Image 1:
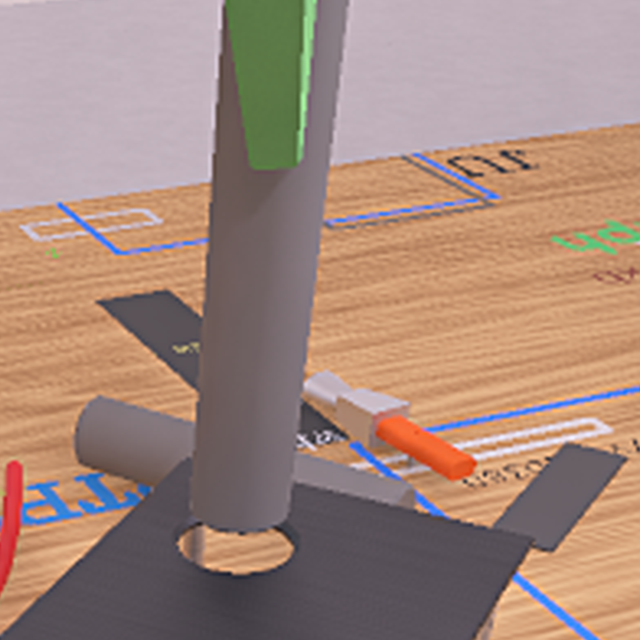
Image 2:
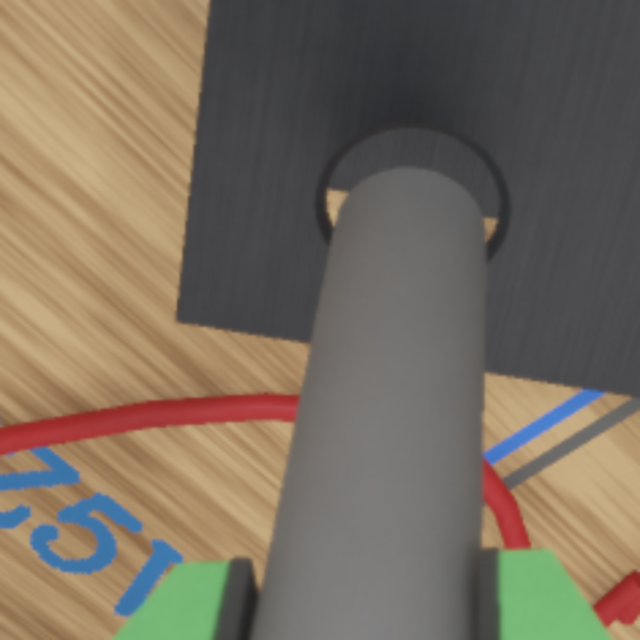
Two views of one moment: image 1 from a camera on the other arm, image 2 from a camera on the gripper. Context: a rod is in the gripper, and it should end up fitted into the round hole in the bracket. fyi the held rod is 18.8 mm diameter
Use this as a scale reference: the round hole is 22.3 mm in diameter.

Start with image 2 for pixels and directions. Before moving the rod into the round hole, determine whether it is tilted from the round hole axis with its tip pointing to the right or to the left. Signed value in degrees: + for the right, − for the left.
0
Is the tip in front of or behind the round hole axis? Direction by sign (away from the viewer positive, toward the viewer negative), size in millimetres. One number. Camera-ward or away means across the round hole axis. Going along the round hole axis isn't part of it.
0.0
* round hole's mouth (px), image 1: (236, 539)
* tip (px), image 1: (238, 513)
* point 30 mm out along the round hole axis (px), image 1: (250, 383)
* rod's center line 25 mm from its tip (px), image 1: (250, 380)
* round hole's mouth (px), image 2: (413, 209)
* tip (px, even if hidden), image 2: (410, 230)
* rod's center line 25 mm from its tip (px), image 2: (398, 345)
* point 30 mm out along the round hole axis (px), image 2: (399, 343)
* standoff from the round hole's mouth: 5.4 mm
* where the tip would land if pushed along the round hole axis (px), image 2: (413, 209)
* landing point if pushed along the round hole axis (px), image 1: (236, 539)
